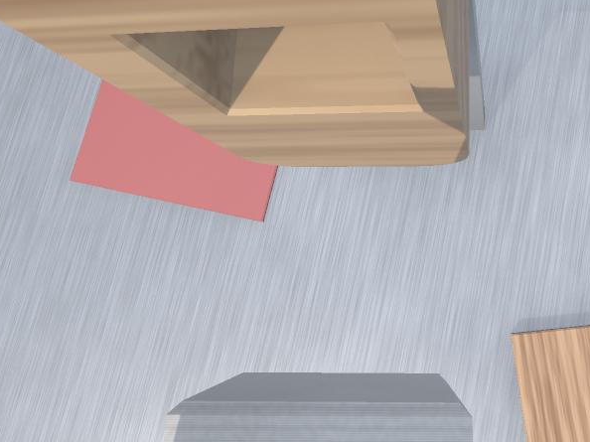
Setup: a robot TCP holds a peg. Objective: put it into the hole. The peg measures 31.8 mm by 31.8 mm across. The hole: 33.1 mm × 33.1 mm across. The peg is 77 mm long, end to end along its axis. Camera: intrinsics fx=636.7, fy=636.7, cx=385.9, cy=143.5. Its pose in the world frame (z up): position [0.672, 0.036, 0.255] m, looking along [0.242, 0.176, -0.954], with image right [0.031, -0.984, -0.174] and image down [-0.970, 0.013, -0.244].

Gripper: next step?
Roll the peg 10° counterclockwise, as seen from its back end. Shift the peg 8 mm left and 1 mm farther from the camera. Then slide it straight in.
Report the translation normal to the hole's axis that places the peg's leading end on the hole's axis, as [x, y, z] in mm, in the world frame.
[0.0, 8.1, 1.4]
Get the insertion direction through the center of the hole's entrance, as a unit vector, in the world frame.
[1.00, 0.00, 0.00]
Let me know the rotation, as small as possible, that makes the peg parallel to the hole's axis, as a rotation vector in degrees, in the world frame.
[0, 0, -1]
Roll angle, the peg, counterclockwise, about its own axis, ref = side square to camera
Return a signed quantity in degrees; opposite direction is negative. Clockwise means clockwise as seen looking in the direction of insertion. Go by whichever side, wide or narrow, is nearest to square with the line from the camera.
5
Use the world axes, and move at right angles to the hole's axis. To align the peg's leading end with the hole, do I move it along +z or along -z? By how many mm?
+z, 1 mm
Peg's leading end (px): (332, 384)
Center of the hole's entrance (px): (290, 78)
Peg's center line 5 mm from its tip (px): (331, 426)
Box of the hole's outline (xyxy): [120, 25, 418, 114]
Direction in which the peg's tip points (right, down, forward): [0.01, -0.97, 0.24]
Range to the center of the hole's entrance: 9.4 cm
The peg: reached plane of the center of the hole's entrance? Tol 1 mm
No
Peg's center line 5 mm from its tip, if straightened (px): (330, 426)
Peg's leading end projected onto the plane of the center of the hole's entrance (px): (347, 80)
